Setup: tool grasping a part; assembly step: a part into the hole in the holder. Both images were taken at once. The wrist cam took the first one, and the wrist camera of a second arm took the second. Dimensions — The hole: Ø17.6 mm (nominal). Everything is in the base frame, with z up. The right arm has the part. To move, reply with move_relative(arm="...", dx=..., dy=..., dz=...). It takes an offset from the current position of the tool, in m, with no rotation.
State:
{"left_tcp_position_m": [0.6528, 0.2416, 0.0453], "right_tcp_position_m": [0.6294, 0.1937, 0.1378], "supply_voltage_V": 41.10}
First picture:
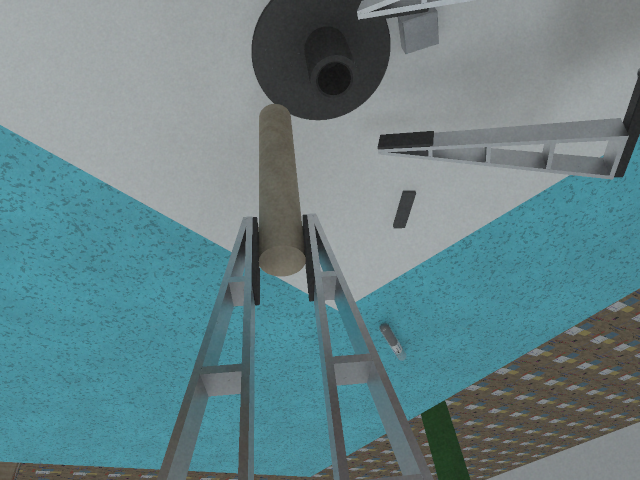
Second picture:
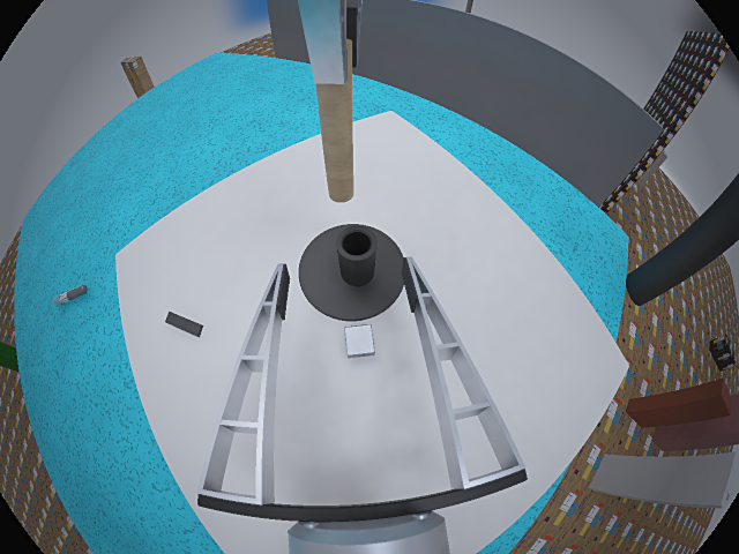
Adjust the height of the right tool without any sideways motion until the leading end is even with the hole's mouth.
move_relative(arm="right", dx=0.0000, dy=0.0000, dz=-0.0076)
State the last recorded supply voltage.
41.10 V
